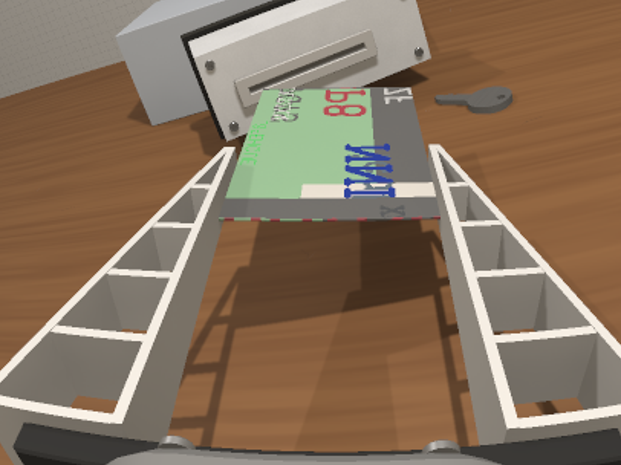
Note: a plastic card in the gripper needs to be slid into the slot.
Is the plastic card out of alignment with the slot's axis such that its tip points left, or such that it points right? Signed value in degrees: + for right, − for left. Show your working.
Tip at (336, 88)
50 mm back along its center line: (332, 151)
If it were straight, that would be at (387, 132)
The difference has a component of 51.7 px left
At about 3.25 px/mm, that's 51.7 / 3.25 = 15.9 mm
Its rear end leans asin(15.9 / 50) = 19° that way, so its tip points right
So: 19

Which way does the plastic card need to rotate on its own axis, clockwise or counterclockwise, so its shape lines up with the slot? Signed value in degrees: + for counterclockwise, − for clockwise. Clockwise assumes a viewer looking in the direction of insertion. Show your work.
Across its tip, its midline runs from (267, 89) to (406, 87)
Matched to the slot, that would run from (271, 106) to (404, 70)
So it's rolled about 15° clockwise
So: 15

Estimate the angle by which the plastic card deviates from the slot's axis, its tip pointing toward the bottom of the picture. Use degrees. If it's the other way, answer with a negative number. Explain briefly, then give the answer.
Tip at (336, 88)
50 mm back along its center line: (332, 151)
If it were straight, that would be at (387, 132)
The difference has a component of 15.9 px toward the bottom of the picture
At about 3.19 px/mm, that's 15.9 / 3.19 = 5.0 mm
Its rear end leans asin(5.0 / 50) = 6° that way, so its tip points toward the top of the picture
So: -6

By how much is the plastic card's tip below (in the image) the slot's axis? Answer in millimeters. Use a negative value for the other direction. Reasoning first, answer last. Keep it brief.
Tip at (336, 88), slot at (308, 68)
Gap along the axis ≈ 50.3 mm
Pushed straight in, it lands at (303, 59)
Its miss has a component of 9.1 px toward the top of the picture
Scale that way ≈ 2.19 px/mm
Offset = 9.1 / 2.19 = 4.2 mm
So: -4.2

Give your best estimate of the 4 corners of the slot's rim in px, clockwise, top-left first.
(248, 88), (364, 42), (365, 48), (251, 94)

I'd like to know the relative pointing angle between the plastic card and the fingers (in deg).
0

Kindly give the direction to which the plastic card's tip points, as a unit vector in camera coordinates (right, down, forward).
[-0.01, -0.36, 0.93]
